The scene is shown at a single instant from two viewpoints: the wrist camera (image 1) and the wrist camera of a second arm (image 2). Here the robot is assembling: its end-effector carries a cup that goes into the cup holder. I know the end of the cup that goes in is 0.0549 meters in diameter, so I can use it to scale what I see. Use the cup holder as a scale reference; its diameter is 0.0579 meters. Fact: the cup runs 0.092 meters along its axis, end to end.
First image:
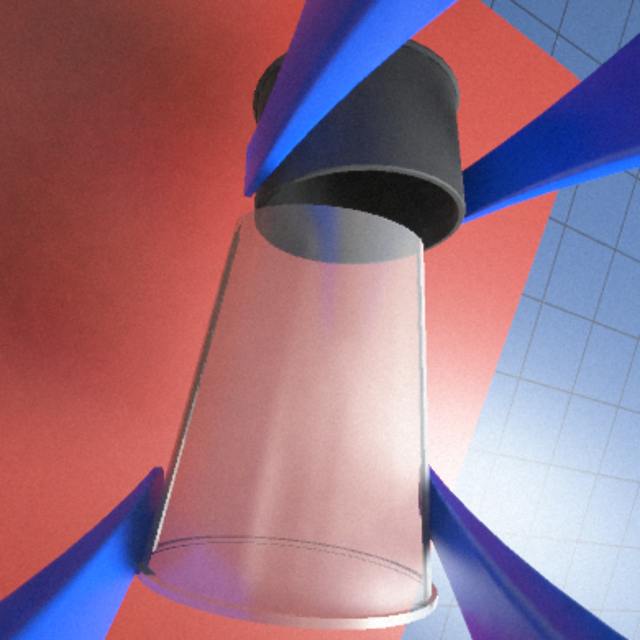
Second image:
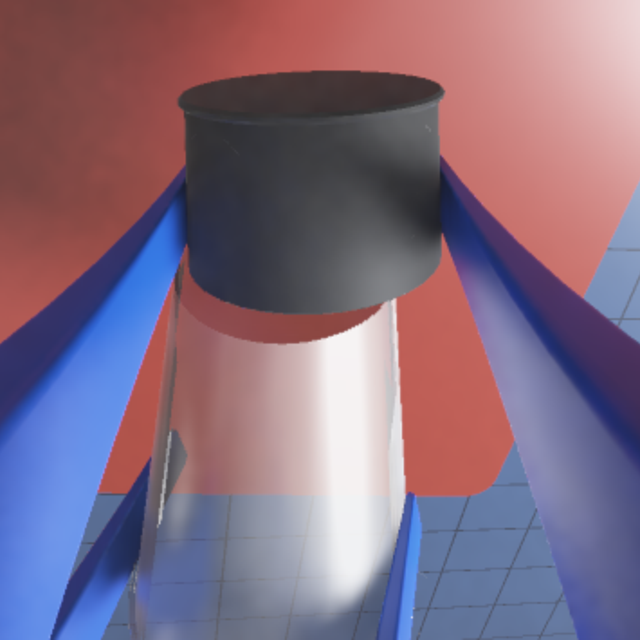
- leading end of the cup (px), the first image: x=328, y=241
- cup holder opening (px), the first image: x=358, y=224
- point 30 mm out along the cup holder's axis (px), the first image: x=361, y=321
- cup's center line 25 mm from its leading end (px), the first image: x=318, y=325
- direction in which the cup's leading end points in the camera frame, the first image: [0.12, -0.98, 0.19]
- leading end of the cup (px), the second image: x=286, y=266
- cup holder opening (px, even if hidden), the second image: x=316, y=251
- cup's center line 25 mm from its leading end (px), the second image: x=282, y=354
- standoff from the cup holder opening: 5.4 mm
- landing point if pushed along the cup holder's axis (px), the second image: x=285, y=245
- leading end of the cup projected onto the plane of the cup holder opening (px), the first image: x=328, y=225
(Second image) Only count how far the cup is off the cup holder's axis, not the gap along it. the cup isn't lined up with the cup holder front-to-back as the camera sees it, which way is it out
back, away from the camera
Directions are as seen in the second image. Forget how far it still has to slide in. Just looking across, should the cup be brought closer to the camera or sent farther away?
closer
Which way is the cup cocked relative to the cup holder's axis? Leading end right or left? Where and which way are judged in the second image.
right
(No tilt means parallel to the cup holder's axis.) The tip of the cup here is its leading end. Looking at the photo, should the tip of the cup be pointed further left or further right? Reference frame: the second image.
It should be pointed further left.
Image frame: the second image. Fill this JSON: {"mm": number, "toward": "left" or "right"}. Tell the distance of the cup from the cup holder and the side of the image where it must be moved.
{"mm": 7.7, "toward": "right"}
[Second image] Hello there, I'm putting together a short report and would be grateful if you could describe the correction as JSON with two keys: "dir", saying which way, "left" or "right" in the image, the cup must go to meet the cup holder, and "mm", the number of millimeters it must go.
{"dir": "right", "mm": 7.7}
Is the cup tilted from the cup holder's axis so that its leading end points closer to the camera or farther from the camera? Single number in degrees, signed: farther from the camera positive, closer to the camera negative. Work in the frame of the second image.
-9
